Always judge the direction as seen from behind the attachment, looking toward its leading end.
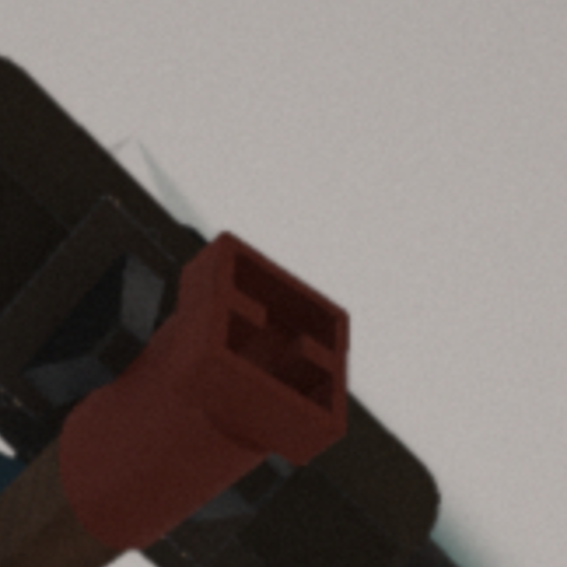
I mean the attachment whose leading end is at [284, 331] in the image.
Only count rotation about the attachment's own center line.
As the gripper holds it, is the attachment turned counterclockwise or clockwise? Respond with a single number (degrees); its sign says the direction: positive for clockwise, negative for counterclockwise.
19
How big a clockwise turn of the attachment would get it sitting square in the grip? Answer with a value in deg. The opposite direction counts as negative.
-19
